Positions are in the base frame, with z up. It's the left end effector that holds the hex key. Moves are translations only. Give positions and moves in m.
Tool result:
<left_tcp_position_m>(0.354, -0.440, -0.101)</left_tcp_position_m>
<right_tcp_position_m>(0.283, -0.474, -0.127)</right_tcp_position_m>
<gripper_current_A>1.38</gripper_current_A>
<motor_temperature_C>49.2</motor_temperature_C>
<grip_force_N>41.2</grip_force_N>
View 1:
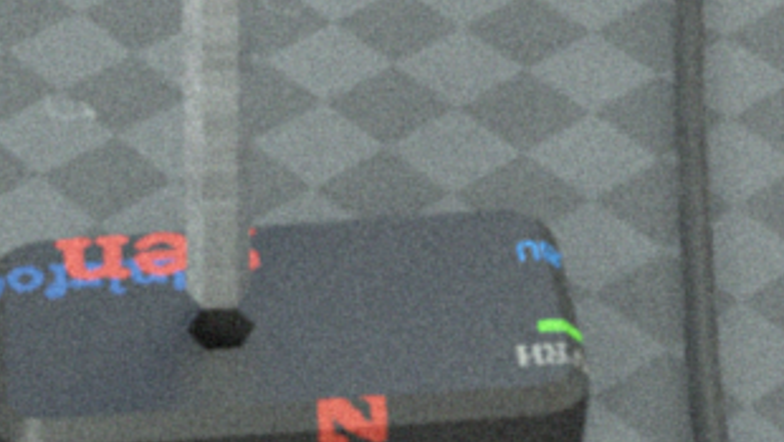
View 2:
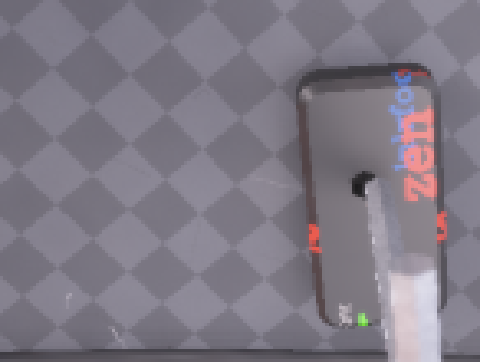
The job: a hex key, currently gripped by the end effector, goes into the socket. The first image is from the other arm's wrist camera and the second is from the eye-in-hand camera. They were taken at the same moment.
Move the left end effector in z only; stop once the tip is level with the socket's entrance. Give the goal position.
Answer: (0.354, -0.440, -0.103)
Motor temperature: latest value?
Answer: 49.2 C
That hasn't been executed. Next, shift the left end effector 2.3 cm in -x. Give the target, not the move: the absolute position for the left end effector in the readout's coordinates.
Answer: (0.331, -0.440, -0.101)
